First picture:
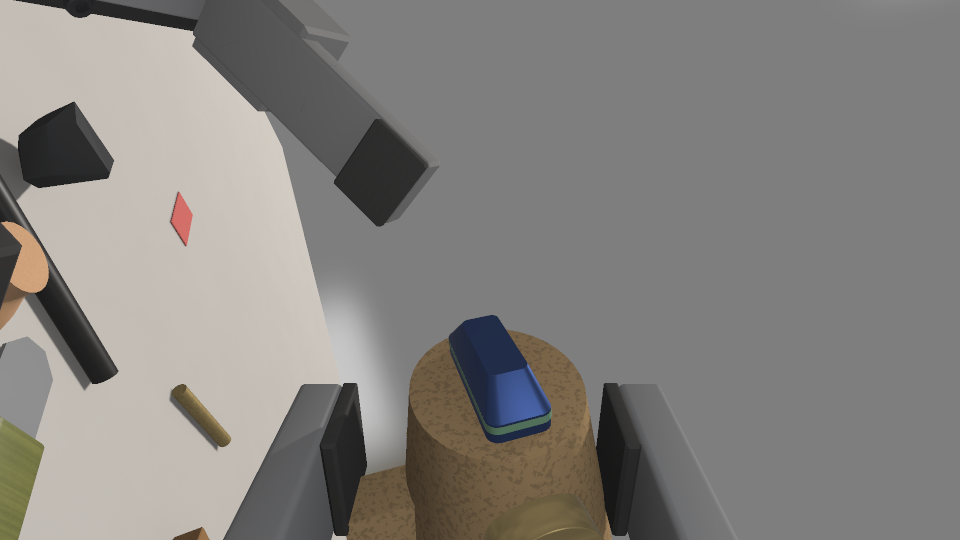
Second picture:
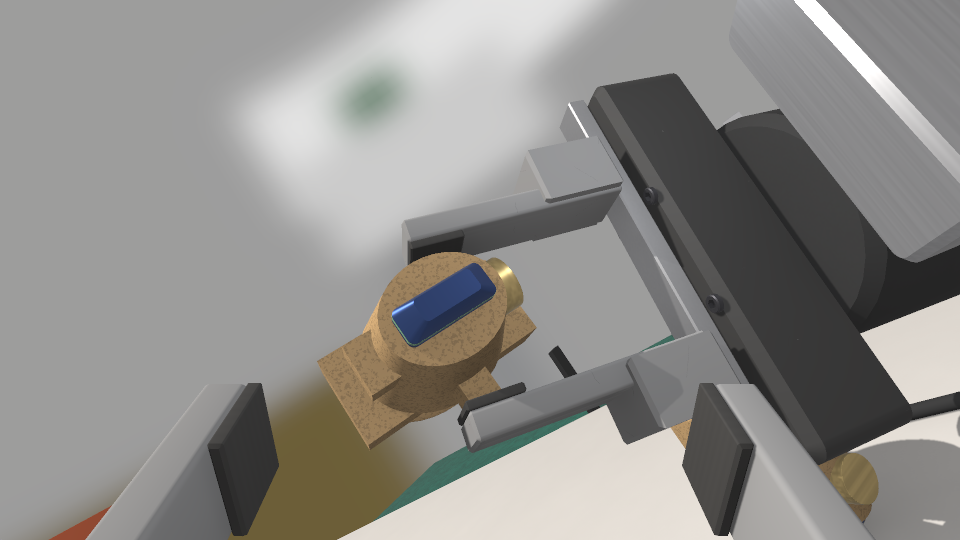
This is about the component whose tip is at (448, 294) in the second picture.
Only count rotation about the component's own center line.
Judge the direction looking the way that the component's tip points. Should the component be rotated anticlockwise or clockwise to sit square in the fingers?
Anticlockwise

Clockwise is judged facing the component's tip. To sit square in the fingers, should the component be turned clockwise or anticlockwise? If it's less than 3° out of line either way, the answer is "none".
Clockwise

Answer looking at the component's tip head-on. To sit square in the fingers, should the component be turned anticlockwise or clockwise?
Clockwise

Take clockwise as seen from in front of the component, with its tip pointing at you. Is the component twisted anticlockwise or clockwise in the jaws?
Anticlockwise
